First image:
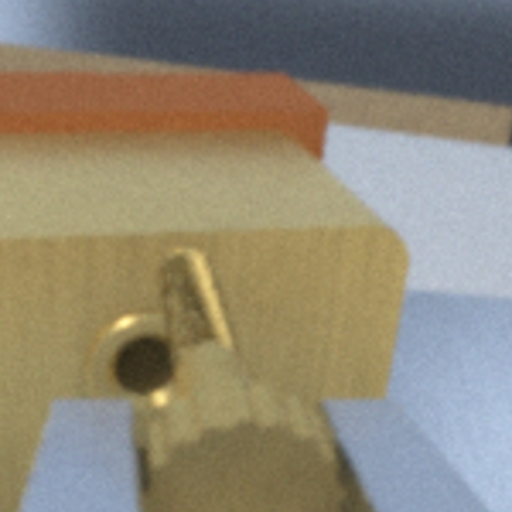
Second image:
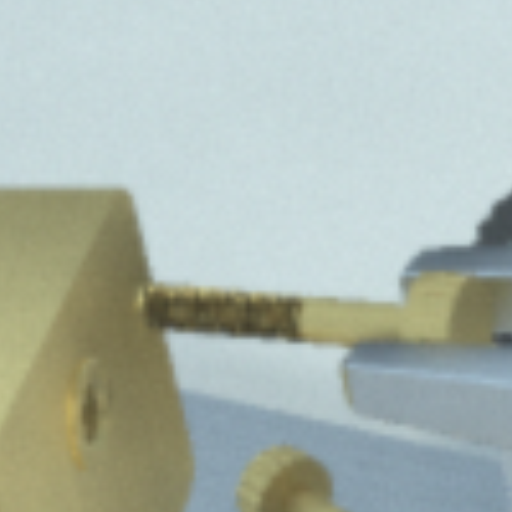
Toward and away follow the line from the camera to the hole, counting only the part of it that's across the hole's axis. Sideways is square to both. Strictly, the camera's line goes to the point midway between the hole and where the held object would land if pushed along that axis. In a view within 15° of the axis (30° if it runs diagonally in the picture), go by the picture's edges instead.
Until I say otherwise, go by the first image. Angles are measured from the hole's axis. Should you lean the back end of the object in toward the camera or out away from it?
away
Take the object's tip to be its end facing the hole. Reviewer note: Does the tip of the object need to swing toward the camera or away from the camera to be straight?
The tip needs to swing 4.6° toward the camera.
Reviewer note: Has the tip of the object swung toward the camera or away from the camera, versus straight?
The tip has swung 4.6° away from the camera.
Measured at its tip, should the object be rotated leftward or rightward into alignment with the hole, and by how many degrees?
Leftward, 7.3°
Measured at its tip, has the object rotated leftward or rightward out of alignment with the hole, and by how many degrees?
Rightward, 7.3°
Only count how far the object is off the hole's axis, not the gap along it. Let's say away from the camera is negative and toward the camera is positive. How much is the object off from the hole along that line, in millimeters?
+13 mm
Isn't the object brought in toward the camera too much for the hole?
Yes
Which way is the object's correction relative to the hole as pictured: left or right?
Left
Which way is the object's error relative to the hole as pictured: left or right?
Right
